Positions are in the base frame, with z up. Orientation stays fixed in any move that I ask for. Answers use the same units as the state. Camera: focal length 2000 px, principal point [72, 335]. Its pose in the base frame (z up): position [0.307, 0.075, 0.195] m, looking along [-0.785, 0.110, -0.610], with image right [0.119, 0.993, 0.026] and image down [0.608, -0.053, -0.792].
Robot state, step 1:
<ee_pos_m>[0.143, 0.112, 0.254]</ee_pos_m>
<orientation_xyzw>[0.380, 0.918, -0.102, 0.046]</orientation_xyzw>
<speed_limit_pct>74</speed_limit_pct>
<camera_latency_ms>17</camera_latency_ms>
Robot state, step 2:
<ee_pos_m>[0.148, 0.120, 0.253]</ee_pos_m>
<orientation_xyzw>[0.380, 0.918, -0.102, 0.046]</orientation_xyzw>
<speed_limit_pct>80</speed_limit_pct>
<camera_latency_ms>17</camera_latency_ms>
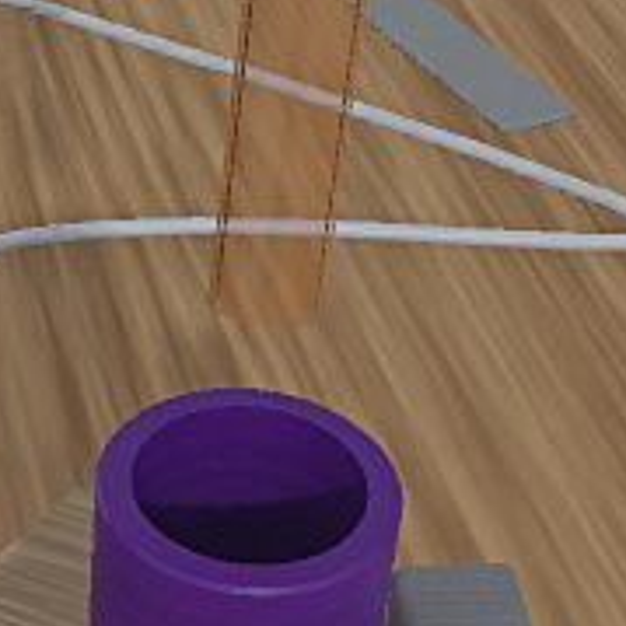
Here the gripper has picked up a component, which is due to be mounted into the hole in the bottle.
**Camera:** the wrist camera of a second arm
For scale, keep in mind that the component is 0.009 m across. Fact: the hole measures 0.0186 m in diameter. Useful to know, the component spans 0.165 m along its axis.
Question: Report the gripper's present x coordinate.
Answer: 0.148
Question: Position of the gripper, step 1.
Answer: [0.143, 0.112, 0.254]
